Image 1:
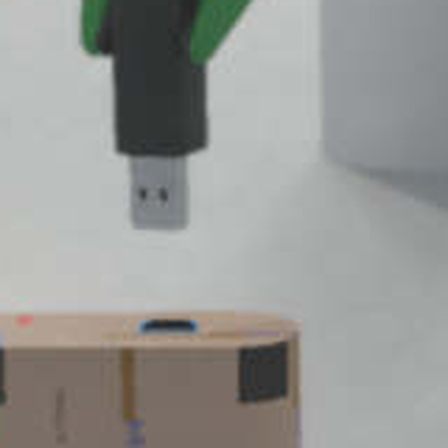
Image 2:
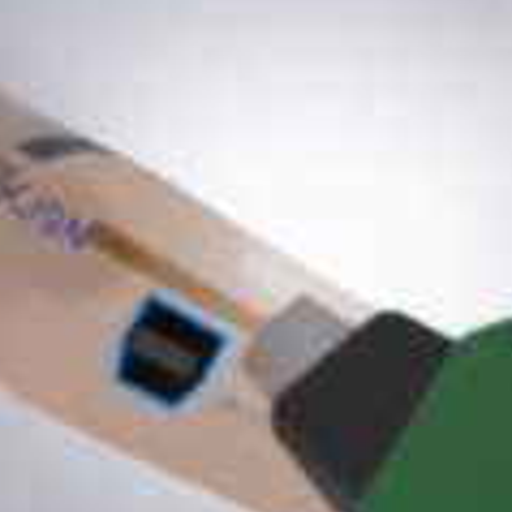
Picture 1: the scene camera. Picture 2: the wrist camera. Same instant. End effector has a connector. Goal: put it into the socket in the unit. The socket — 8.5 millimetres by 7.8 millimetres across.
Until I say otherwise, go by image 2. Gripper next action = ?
Twist the connector 23 degrees counterclockwise, as seen from its tail end. Move the connector 3.5 mm left and 4.5 mm toward the bottom of the picture. Then guide it straight in.
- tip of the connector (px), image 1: (163, 226)
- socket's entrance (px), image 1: (168, 325)
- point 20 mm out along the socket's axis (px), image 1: (166, 204)
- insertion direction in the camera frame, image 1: [0.04, 0.99, 0.13]
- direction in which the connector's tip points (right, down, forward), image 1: [0.04, 0.99, 0.10]
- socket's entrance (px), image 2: (167, 355)
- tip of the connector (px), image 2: (291, 358)
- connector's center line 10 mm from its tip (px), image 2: (354, 403)
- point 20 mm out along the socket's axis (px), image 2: (267, 431)
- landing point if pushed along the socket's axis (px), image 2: (201, 301)
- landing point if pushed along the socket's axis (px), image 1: (166, 334)
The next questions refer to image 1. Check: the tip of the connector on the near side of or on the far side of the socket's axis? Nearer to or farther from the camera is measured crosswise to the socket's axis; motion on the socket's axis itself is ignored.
near side
